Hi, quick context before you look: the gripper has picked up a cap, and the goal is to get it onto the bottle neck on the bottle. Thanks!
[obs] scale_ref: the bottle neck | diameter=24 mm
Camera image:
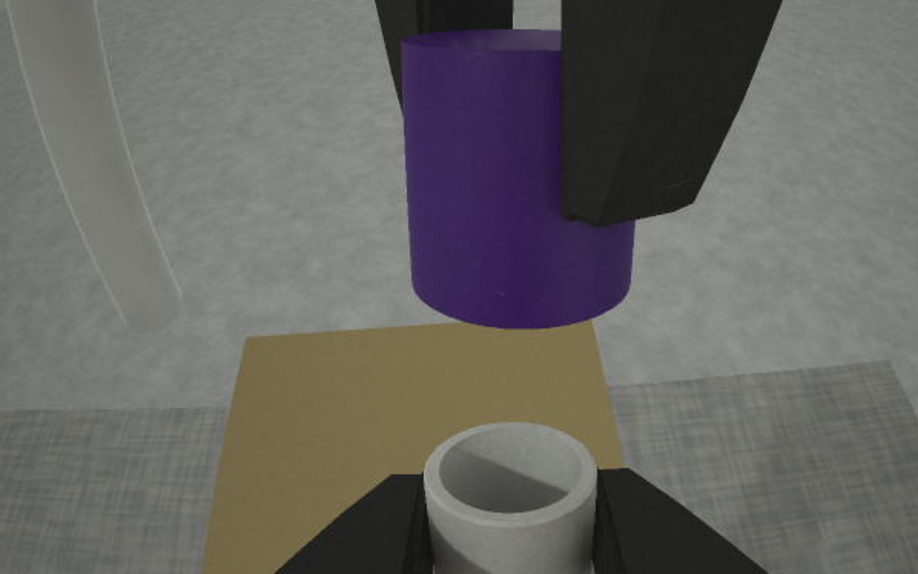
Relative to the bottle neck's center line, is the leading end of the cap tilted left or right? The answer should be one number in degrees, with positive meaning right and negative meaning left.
-1

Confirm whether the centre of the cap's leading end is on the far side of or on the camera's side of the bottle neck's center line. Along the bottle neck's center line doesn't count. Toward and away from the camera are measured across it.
Far side

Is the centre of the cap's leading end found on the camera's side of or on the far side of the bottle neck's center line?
Far side

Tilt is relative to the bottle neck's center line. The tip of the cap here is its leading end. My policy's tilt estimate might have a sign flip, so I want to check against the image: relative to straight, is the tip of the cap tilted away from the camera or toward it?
The tip is tilted away from the camera.

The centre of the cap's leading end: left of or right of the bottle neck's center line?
Right

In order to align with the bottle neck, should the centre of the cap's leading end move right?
No
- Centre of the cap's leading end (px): [521, 278]
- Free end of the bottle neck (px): [510, 467]
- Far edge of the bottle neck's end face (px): [509, 421]
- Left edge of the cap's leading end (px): [413, 278]
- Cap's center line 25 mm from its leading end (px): [523, 77]
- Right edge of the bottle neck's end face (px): [593, 464]
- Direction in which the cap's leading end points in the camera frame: [-0.02, 0.89, 0.46]
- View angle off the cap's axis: 65 degrees

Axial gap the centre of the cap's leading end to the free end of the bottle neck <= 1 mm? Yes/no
No
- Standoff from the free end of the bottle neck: 26.4 mm
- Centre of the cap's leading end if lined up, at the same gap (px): [505, 289]
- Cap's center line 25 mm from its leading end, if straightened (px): [518, 75]
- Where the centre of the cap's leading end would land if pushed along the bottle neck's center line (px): [523, 451]
